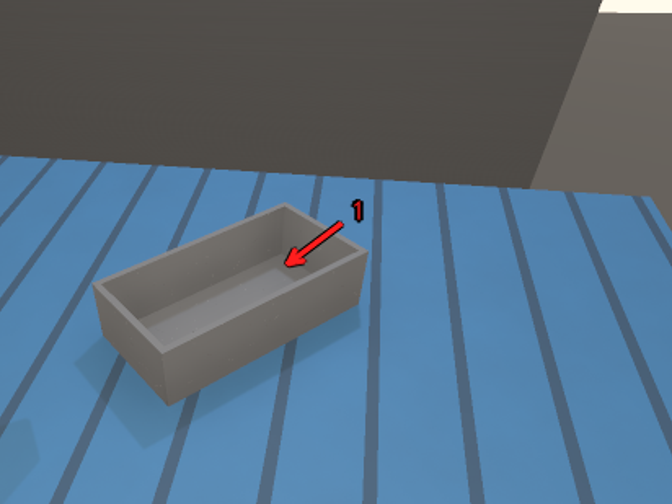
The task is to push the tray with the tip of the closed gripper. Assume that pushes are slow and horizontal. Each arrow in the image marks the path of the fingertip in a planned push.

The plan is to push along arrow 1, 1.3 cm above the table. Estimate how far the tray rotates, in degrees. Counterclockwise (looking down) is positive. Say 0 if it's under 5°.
0
